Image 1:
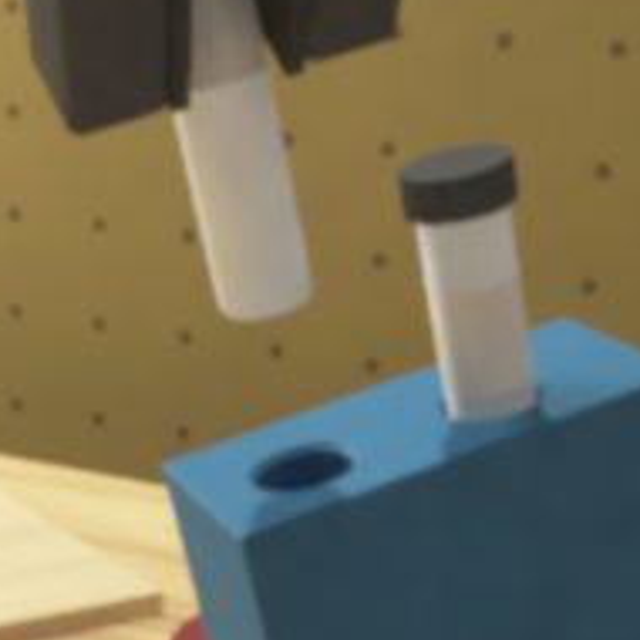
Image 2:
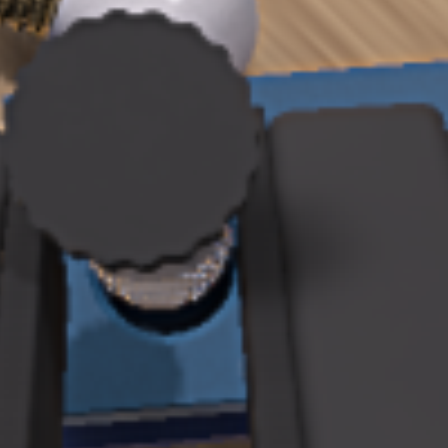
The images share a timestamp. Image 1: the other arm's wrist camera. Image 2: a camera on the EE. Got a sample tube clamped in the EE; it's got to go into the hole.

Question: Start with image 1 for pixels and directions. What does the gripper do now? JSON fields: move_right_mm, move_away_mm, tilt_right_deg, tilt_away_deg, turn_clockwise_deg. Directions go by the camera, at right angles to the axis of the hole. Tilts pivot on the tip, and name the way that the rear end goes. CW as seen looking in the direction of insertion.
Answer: {"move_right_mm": 0.1, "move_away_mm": -0.2, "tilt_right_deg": 0, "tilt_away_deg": 0, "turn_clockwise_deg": 0}
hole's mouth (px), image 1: (303, 466)
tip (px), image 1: (267, 303)
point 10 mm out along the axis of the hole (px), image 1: (287, 391)
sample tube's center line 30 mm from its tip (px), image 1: (210, 43)
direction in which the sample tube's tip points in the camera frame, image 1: [0.22, 0.84, 0.49]
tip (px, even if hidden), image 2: (159, 238)
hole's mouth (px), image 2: (166, 264)
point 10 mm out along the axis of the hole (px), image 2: (163, 253)
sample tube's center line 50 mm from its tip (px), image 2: (133, 146)
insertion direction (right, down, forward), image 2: [-0.02, 0.15, 0.99]
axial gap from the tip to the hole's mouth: 21.2 mm
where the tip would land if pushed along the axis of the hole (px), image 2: (166, 262)
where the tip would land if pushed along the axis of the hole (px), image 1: (303, 466)
